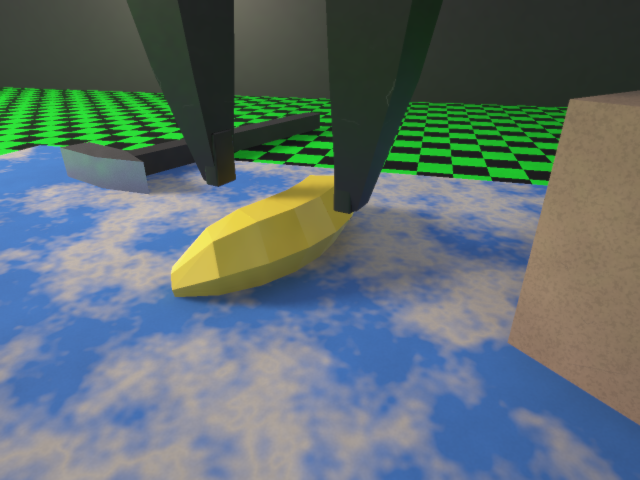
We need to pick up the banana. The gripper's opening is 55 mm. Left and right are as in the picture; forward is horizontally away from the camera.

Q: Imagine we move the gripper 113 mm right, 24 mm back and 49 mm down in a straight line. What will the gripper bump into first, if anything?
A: The banana
